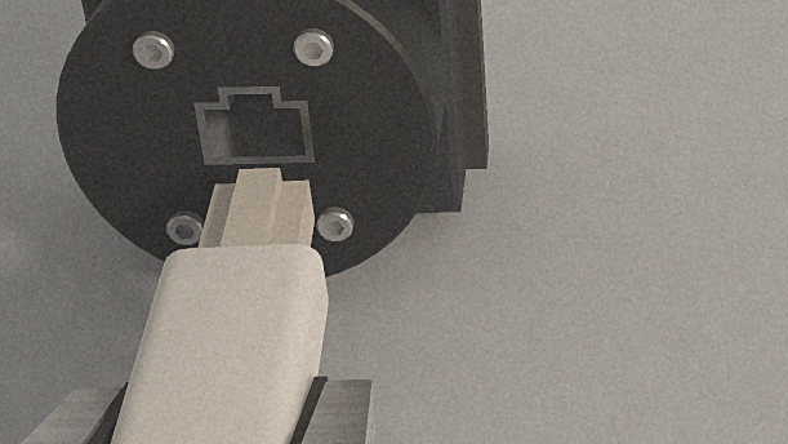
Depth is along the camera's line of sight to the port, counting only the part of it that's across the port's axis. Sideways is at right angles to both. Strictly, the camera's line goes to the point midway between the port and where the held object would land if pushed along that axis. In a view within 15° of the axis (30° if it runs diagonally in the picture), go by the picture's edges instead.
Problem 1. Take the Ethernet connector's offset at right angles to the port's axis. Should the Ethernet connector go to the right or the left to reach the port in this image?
The left
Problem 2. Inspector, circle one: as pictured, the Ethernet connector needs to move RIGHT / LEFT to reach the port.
Left
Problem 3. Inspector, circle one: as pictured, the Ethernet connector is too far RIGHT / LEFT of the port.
Right
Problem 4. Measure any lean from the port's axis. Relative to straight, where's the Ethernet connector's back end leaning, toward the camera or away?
It's leaning away from the camera.
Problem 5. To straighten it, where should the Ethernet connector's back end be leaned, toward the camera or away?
It should be leaned toward the camera.
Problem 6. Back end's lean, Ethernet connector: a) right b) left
a
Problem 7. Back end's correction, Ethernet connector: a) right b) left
b
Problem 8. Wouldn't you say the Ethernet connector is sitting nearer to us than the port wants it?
No
